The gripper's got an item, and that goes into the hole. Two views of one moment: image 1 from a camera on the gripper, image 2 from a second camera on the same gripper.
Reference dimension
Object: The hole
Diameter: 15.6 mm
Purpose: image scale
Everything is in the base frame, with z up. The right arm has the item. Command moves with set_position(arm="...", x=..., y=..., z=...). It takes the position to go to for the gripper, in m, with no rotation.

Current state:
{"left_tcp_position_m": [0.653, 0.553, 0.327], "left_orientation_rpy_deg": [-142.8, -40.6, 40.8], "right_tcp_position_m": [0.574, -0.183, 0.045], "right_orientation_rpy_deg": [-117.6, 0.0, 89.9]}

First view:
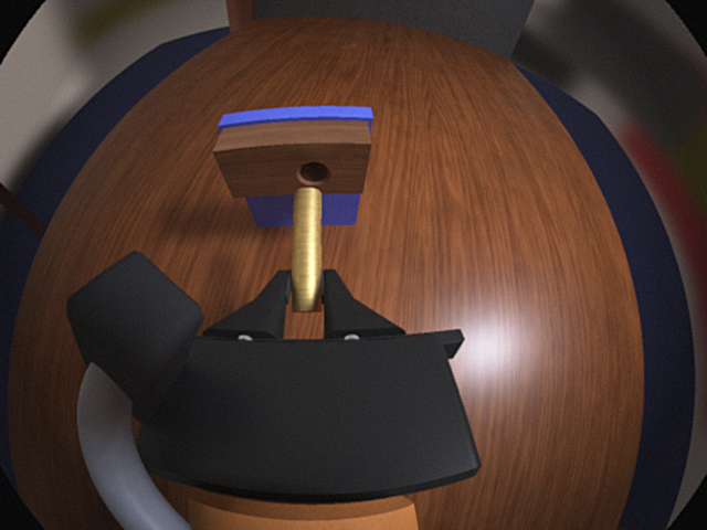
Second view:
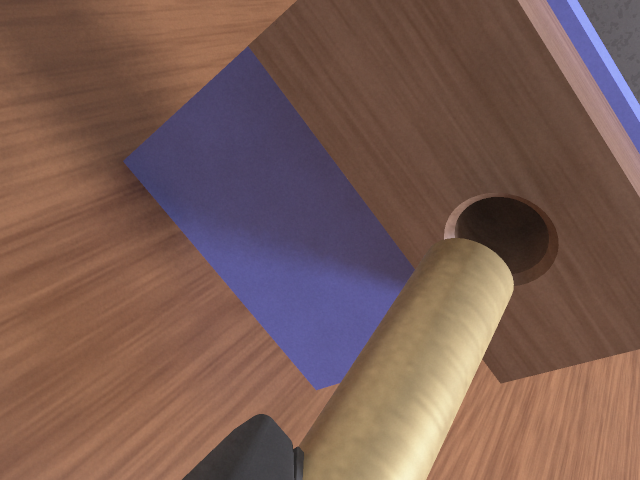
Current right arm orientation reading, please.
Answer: [-117.6, 0.0, 89.9]

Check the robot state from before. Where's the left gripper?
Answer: [0.653, 0.553, 0.327]

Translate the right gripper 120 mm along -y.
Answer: set_position(arm="right", x=0.574, y=-0.303, z=0.045)
